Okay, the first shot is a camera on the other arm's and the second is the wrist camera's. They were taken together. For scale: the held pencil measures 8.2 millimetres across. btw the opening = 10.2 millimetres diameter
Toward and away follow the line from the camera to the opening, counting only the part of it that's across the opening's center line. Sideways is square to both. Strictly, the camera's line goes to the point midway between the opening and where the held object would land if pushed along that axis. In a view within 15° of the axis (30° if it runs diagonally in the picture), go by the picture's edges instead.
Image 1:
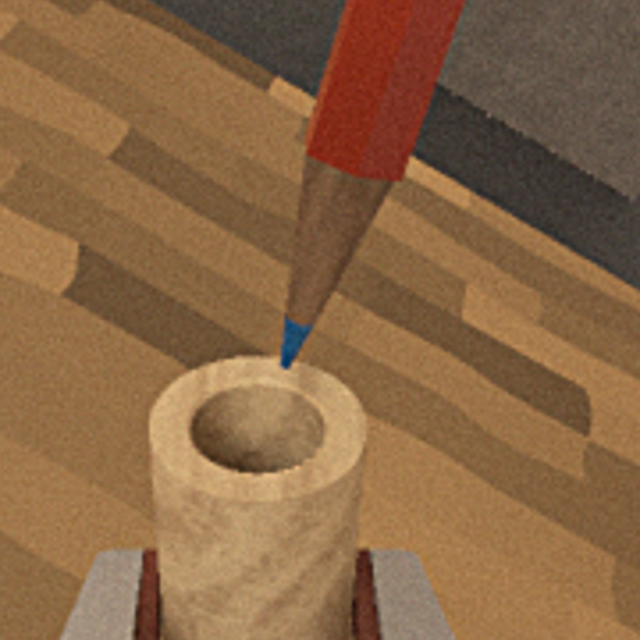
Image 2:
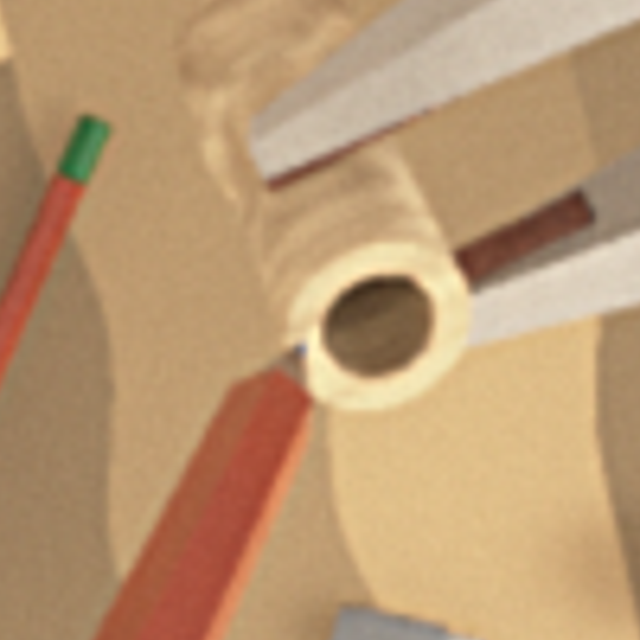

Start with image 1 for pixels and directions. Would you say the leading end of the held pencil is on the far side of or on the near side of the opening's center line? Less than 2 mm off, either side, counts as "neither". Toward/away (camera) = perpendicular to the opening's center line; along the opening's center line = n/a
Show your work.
Image 1: leading end at (284, 366), opening at (257, 424)
Image 2: leading end at (301, 346), opening at (377, 328)
Let g be the gap along the axis, d the offset away from image 1's camera, and s the offset to the right in image 1
s ≈ 2.0 mm
In image 1 it looks 4.5 mm out along the axis: 0.75 g + 0.66 d - 0.01 s = 4.5
In image 2 it looks -6.6 mm across the axis (right is positive): -1.0 d - 0.03 s = -6.6
Solving: g = 0.3 mm, d = 6.5 mm
Final answer: far side
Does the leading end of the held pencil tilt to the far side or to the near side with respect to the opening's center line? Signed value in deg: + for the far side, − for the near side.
-13
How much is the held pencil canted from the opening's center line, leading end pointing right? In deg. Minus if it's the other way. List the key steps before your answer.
Leading end at (284, 366)
20 mm back along its center line: (363, 124)
If it were straight, that would be at (289, 137)
The difference has a component of 76.3 px right
At about 14.33 px/mm, that's 76.3 / 14.33 = 5.3 mm
Its tail end leans asin(5.3 / 20) = 15° that way, so its leading end points left
Final answer: -15
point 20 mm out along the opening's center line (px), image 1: (259, 191)
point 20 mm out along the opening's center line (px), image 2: (423, 438)
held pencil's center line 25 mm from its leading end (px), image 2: (253, 446)
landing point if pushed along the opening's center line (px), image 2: (301, 344)
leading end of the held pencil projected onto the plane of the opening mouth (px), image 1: (284, 369)
